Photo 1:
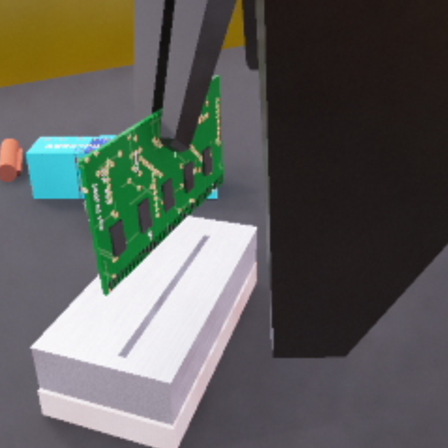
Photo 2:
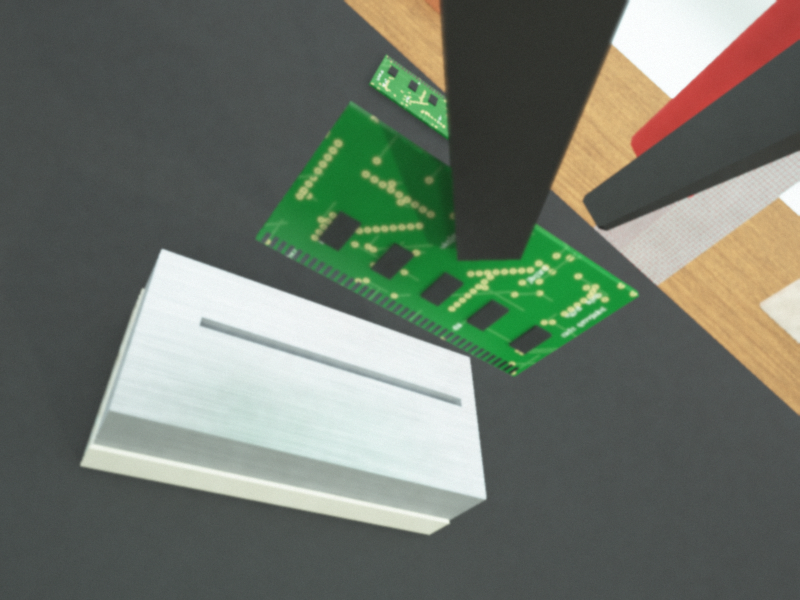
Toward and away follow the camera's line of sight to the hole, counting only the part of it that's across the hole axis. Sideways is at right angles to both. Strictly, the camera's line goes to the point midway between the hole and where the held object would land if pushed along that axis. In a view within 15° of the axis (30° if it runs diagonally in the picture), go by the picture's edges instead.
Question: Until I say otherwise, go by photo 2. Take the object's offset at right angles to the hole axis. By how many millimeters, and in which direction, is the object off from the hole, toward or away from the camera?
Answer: 2.9 mm away from the camera

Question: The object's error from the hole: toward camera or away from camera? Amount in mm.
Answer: Away from camera, 2.9 mm.

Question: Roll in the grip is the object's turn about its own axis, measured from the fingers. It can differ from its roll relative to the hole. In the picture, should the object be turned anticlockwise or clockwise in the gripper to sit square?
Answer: anticlockwise

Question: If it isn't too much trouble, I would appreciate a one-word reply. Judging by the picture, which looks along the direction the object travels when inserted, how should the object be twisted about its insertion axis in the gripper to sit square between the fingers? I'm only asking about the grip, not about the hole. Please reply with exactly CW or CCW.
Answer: CCW

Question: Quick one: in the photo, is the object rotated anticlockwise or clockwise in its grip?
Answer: It's rotated clockwise in its grip.

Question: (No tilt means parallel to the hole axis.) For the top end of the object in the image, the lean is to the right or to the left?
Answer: right

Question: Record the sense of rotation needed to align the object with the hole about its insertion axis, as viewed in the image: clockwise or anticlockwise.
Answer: anticlockwise

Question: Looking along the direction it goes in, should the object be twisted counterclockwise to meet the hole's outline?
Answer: Yes.
